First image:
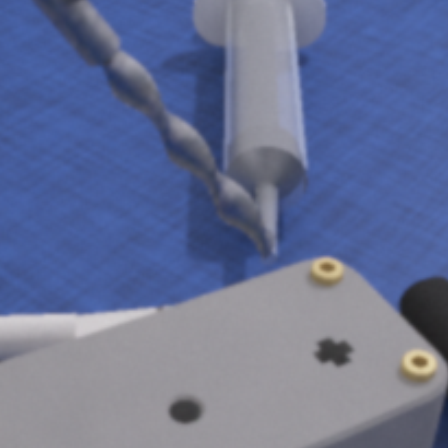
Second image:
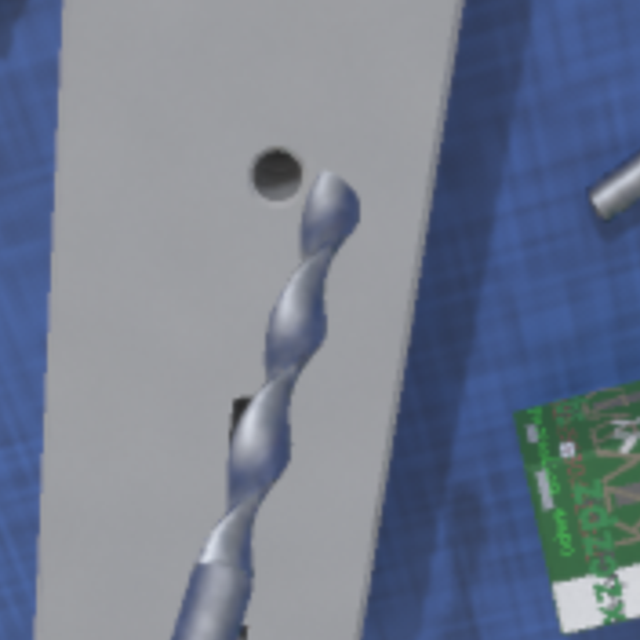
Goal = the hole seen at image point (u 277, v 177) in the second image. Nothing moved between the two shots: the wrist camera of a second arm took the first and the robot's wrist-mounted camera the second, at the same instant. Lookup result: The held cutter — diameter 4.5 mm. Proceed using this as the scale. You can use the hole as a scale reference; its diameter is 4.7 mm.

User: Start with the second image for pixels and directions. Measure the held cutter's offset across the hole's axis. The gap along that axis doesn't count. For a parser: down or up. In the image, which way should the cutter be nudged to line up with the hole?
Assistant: down
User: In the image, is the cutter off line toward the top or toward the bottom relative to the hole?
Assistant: Toward the top
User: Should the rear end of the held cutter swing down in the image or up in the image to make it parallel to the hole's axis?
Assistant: Up
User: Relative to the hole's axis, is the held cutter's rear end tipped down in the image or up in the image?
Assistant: Down
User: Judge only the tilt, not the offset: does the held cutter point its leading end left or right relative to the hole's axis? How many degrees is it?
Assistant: 12 degrees right
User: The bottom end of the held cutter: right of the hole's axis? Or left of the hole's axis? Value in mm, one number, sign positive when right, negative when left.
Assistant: 5
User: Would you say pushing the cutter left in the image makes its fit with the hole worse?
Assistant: No
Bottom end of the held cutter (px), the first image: (267, 245)
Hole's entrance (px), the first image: (185, 408)
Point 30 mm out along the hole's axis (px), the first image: (191, 243)
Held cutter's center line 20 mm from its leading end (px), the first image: (181, 143)
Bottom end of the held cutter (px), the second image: (339, 188)
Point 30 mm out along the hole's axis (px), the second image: (266, 284)
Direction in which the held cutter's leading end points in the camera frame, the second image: [0.26, -0.88, 0.39]
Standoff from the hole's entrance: 30 mm
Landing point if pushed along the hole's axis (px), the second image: (338, 93)
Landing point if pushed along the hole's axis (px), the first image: (252, 411)
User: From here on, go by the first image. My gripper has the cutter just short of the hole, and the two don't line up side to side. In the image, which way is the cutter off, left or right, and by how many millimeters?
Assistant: Right, 9 mm
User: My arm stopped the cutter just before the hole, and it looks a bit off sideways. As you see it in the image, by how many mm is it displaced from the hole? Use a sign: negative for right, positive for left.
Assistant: -9 mm
